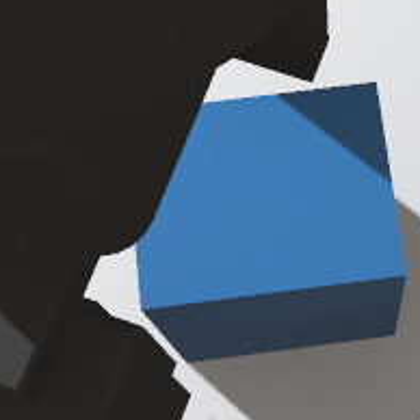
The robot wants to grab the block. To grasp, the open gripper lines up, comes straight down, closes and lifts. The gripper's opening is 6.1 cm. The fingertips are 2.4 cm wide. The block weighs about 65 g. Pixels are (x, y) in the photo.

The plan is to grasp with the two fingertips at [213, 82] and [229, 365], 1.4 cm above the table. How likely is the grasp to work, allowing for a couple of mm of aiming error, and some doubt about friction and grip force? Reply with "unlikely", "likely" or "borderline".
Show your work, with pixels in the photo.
Way in: clear.
The fingers overlap it by 3.1 cm from their tips.
Width at the pads: 3.6 cm
Once gripped, the pads press on it head-on.
Weight: about 65 g
Center of mass: [273, 235], 1.4 cm horizontally from the middle of where it's gripped
The pads can hold that.
Answer: likely
